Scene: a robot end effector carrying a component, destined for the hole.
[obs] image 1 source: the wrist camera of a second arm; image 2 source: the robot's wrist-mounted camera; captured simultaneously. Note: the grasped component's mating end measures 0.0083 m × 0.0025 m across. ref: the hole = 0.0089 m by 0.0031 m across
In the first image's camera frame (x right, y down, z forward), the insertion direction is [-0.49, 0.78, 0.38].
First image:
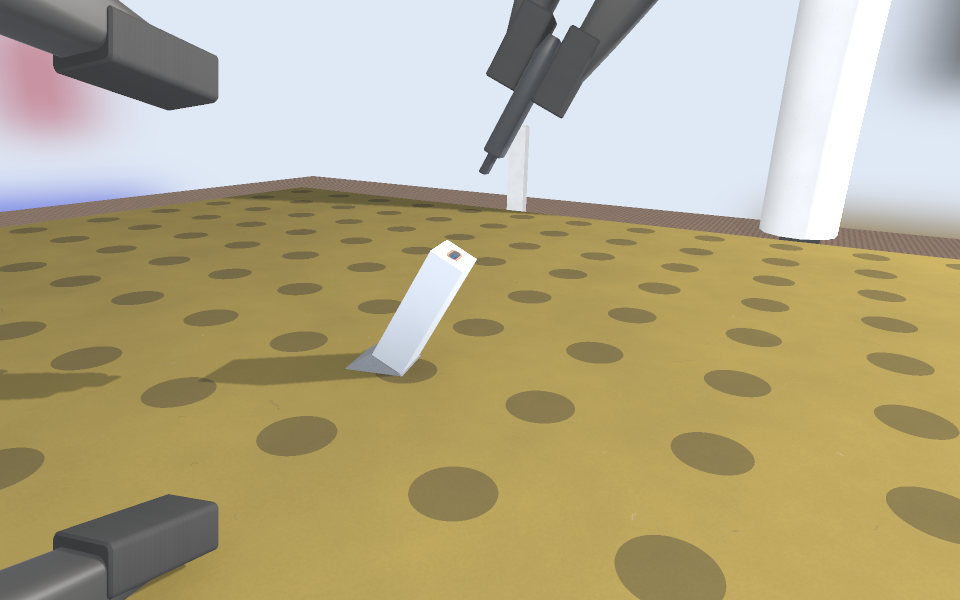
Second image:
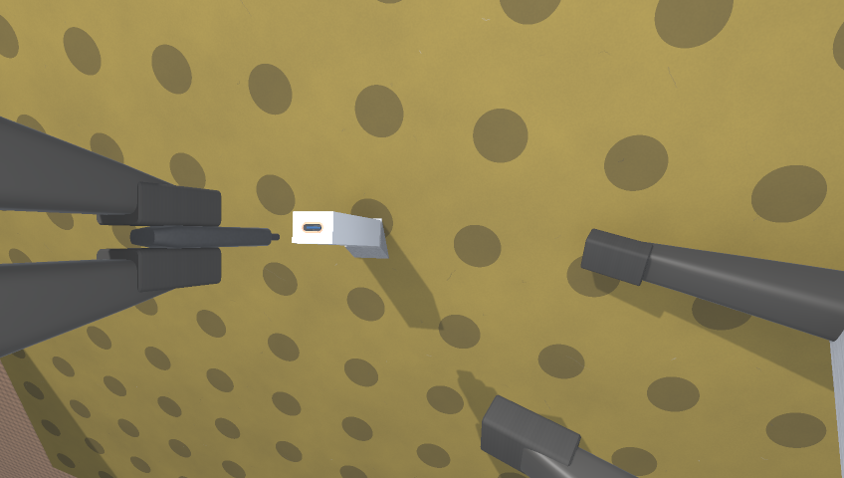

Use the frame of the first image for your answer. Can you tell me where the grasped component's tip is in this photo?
[483, 172]
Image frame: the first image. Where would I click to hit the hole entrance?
[454, 255]
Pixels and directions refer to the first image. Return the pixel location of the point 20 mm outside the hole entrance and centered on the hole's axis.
[482, 208]
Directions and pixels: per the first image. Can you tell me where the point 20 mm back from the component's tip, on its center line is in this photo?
[512, 117]
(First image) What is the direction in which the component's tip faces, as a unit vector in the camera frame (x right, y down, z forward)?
[-0.48, 0.82, 0.31]
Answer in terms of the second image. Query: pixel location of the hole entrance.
[312, 227]
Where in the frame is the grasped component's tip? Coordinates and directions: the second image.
[270, 236]
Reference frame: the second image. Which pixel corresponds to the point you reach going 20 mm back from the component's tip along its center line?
[225, 236]
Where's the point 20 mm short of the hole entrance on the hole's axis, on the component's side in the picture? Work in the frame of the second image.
[283, 224]
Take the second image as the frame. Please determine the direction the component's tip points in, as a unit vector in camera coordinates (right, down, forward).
[0.38, 0.00, 0.92]
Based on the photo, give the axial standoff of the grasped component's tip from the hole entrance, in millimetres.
31
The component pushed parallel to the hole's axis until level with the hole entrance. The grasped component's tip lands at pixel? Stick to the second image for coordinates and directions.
[318, 239]
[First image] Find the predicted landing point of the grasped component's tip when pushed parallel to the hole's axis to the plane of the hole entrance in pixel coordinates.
[440, 249]
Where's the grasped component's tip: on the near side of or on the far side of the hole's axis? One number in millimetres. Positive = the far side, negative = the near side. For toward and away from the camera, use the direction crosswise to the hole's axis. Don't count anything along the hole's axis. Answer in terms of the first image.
-2
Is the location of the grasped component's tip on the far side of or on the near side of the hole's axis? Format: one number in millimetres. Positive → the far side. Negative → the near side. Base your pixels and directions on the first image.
-2
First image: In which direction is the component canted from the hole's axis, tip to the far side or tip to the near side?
Near side
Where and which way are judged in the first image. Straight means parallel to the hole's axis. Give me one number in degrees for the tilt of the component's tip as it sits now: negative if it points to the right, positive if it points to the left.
-2°
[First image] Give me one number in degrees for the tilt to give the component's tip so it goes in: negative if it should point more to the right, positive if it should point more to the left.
+2°
